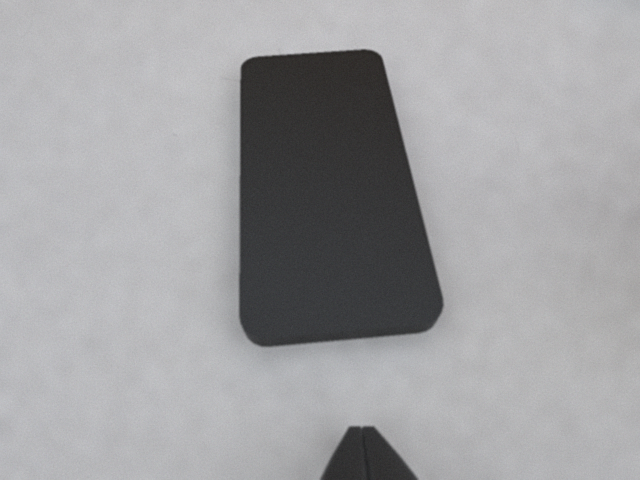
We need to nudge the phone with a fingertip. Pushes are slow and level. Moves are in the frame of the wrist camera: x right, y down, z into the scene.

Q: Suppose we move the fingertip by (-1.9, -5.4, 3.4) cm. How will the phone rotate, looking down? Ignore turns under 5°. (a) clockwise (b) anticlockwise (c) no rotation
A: a
